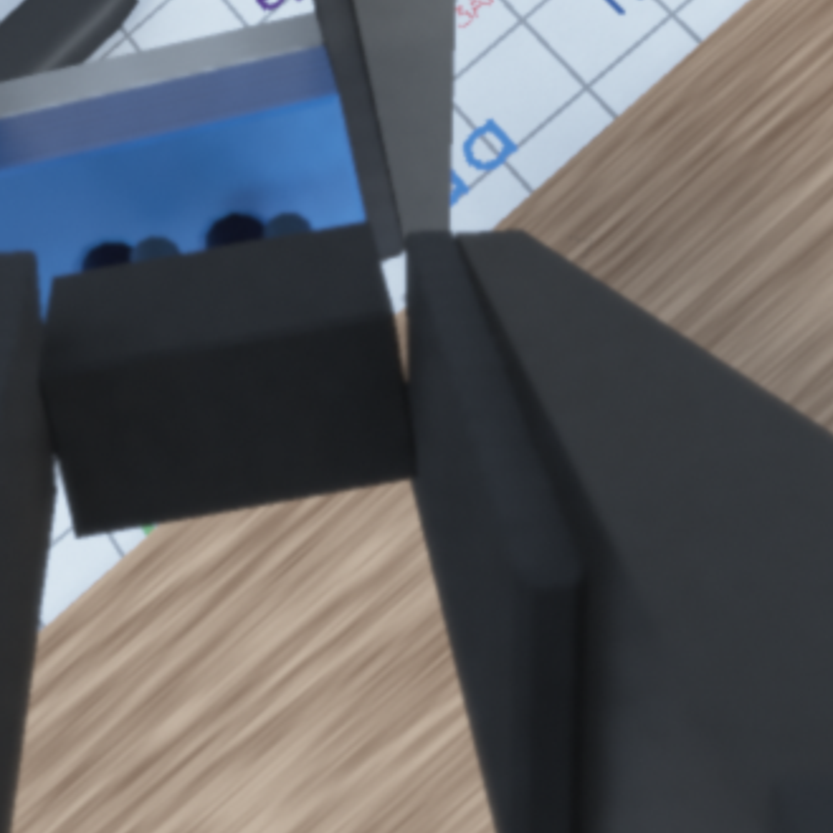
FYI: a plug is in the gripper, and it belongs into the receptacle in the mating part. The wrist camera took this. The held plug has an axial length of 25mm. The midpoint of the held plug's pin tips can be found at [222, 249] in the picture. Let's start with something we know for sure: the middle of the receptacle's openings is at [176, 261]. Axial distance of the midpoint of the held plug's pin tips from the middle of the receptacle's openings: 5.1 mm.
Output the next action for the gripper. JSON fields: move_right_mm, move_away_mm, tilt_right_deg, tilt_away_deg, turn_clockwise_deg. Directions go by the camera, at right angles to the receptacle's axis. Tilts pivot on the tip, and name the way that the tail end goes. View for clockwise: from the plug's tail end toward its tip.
{"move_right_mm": -2.8, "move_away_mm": 2.6, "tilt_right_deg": 0, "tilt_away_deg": 0, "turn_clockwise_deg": -3}
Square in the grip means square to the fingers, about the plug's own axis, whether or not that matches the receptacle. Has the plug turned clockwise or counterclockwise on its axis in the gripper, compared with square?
counterclockwise
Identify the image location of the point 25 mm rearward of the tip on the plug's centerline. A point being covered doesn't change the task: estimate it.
[231, 428]
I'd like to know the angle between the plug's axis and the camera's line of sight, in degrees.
20°
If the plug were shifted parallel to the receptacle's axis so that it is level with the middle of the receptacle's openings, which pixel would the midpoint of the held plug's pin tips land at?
[220, 221]
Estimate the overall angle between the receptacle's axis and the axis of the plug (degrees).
0°
